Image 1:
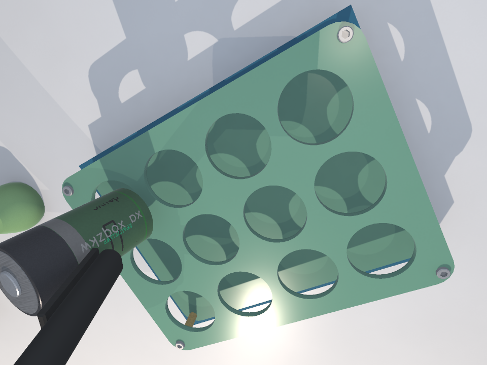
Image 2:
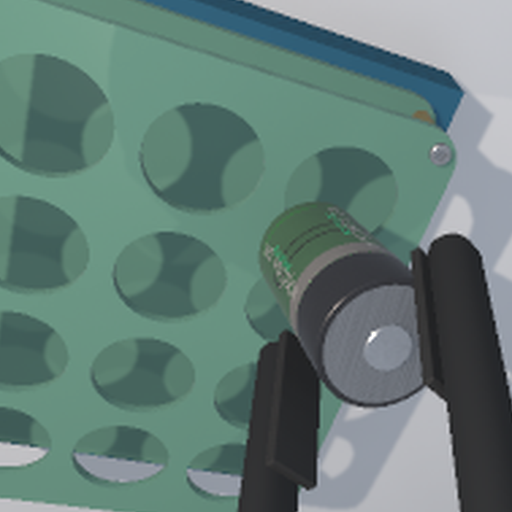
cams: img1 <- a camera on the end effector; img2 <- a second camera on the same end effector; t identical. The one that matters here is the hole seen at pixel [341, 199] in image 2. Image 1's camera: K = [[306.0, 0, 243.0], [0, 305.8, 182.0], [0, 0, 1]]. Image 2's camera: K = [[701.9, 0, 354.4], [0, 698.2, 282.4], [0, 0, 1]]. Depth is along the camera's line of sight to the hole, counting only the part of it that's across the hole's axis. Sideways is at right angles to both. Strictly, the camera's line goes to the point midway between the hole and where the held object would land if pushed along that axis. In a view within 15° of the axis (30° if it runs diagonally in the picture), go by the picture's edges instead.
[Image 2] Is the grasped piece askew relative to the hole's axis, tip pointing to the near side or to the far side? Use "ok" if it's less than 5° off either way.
Far side

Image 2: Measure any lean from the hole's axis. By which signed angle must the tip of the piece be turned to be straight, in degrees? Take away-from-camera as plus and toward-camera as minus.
-10°

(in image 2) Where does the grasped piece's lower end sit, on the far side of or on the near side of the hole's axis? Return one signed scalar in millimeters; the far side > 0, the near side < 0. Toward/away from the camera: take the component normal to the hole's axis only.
8.0

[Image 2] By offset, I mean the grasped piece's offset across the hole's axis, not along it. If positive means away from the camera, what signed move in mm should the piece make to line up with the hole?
-8.0 mm

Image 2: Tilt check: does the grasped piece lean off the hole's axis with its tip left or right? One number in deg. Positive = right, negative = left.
-13

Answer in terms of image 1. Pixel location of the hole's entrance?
(117, 207)

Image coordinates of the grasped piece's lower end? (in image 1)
(131, 214)

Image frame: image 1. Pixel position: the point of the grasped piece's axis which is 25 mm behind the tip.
(82, 242)

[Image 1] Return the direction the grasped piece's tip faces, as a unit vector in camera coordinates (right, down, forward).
[0.44, -0.34, 0.83]

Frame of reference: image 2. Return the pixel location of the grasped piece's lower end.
(312, 253)

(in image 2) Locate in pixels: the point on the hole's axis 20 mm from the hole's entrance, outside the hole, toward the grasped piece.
(352, 242)

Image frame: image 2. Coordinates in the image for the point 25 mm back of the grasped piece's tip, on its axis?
(343, 292)

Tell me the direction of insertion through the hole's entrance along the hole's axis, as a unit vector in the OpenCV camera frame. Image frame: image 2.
[-0.13, -0.56, 0.82]

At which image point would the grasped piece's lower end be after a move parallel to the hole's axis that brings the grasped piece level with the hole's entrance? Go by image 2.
(309, 234)

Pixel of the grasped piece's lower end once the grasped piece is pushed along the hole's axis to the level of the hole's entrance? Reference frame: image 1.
(140, 206)
